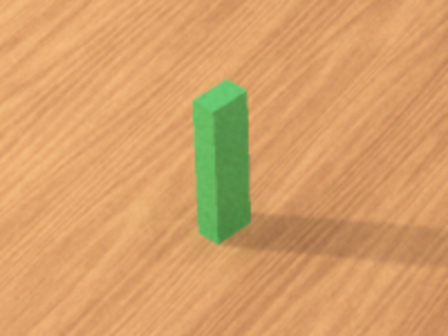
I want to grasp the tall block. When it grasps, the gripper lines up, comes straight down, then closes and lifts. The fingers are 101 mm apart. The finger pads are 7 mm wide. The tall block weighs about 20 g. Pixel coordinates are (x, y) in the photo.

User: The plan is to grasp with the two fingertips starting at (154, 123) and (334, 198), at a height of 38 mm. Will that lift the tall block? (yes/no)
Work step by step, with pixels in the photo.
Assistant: Way in: clear.
The fingers overlap it by 39 mm from their tips.
Width at the pads: 15 mm
Once gripped, the pads press on it head-on.
Weight: about 20 g
Center of mass: (222, 163), 9 mm horizontally from the middle of where it's gripped
The pads can hold that.
Answer: yes
